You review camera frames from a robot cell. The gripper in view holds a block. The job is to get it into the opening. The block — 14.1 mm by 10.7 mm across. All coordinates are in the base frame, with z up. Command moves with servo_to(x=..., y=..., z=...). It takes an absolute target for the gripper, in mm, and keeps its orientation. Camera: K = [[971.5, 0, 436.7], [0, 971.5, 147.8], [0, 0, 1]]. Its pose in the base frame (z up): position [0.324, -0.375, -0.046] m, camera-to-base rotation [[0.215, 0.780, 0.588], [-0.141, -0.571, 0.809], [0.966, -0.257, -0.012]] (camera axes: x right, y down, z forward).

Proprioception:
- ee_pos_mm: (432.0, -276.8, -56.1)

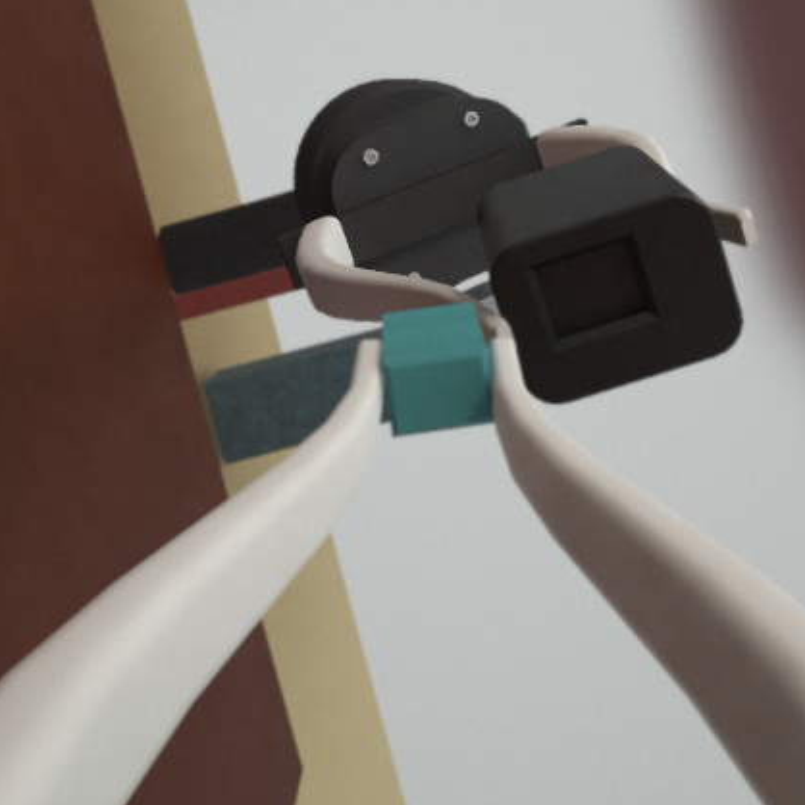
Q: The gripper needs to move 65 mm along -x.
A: servo_to(x=367.0, y=-276.8, z=-56.1)

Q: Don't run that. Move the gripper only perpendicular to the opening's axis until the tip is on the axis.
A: servo_to(x=439.2, y=-281.2, z=-27.7)
